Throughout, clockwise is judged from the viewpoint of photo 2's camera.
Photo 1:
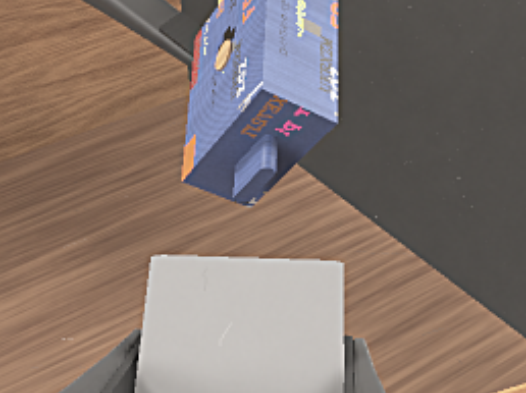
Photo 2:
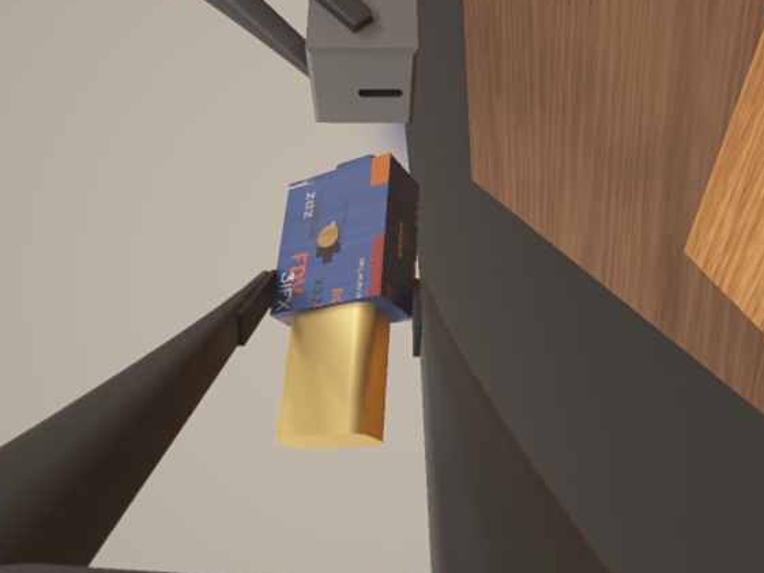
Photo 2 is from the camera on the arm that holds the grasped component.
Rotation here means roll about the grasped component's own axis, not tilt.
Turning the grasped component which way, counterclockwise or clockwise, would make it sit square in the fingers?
Clockwise
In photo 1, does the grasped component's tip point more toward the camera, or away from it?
Toward
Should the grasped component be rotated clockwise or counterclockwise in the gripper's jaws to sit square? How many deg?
Clockwise, 30.9°
